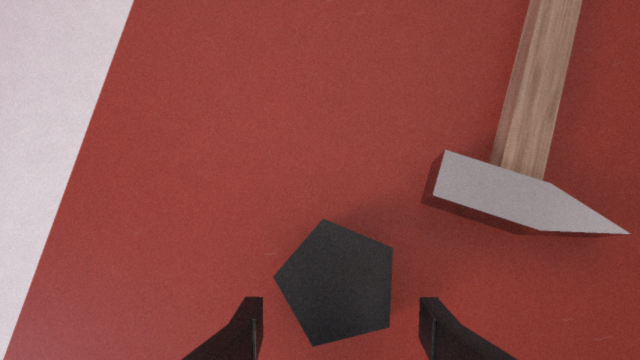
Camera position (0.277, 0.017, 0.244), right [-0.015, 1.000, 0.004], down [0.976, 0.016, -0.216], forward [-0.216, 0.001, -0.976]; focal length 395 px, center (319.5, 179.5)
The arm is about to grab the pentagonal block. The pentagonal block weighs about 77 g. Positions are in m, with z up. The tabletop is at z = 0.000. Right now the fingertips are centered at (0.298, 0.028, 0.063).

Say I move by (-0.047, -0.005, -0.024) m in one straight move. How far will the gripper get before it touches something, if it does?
All the way

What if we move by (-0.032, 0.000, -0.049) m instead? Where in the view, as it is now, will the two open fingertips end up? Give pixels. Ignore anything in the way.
(277, 247) and (395, 247)

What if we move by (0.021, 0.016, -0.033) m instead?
(302, 352) and (436, 352)

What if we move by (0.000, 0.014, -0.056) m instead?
(300, 305) and (418, 305)

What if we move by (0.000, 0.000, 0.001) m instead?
(263, 317) and (419, 317)
